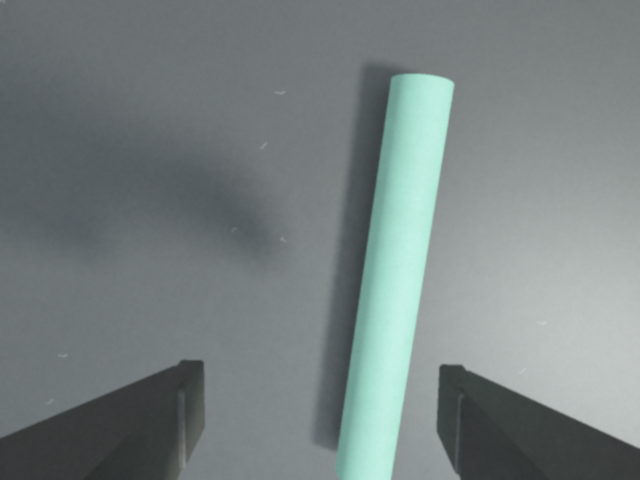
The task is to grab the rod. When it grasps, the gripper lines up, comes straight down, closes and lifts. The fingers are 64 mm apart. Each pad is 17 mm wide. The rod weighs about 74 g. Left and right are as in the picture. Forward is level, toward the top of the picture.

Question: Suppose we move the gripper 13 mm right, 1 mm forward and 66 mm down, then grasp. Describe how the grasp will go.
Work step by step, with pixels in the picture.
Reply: Open fingertips: [276, 322] and [432, 324]
Their height above the table: 20 mm
Way in: clear.
The fingers overlap it by 5 mm from their tips.
They meet a corner or a slope.
That's too steep for friction to hold.
Answer: It slips out as the fingers close.
